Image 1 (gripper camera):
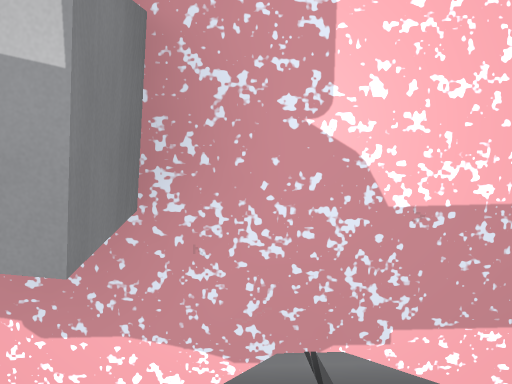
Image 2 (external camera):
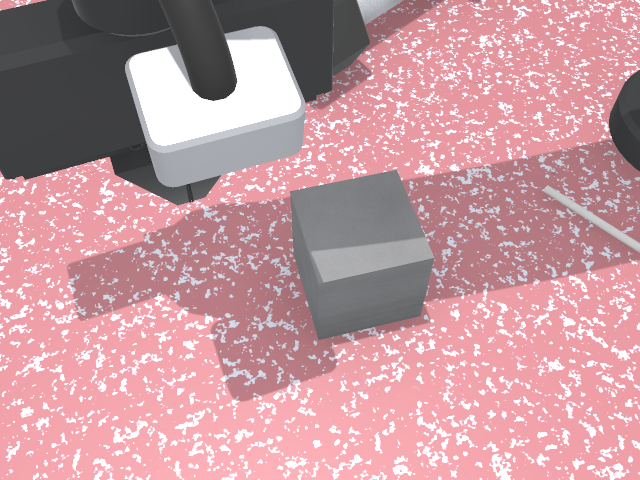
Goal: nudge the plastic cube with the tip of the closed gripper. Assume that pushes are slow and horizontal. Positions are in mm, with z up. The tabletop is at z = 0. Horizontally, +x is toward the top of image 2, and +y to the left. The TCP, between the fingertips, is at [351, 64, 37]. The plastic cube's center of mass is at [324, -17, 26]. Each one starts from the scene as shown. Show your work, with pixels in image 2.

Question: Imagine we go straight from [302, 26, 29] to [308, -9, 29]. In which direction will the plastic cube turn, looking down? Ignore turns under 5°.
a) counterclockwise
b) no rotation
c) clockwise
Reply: Center of mass: [357, 255]
Path: [265, 293] to [341, 281]
Looking along the push, its line passes 14 mm right of the center of mass.
Pushing on the right turns it counterclockwise.
Answer: a

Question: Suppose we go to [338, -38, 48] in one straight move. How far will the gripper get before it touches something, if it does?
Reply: Path of the gripper's tip: [189, 196] to [404, 203]
Height above the table: 37 mm to 48 mm
After 40 mm, a finger hits the plastic cube at [290, 191].
Answer: About 40 mm

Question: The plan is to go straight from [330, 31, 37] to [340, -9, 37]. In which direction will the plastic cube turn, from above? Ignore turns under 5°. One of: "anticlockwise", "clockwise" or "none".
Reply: Center of mass: [357, 255]
Path: [255, 232] to [341, 214]
Looking along the push, its line passes 17 mm left of the center of mass.
Pushing on the left turns it clockwise.
Answer: clockwise

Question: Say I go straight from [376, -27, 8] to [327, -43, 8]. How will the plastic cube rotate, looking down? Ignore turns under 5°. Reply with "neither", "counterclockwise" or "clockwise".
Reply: Center of mass: [357, 255]
Path: [371, 193] to [407, 270]
Looking along the push, its line passes 26 mm left of the center of mass.
Pushing on the left turns it clockwise.
Answer: clockwise

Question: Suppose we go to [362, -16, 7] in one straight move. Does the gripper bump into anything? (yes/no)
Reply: Path of the gripper's tip: [189, 196] to [352, 215]
Height above the table: 37 mm to 7 mm
After 55 mm, a finger hits the plastic cube at [290, 191].
Answer: yes
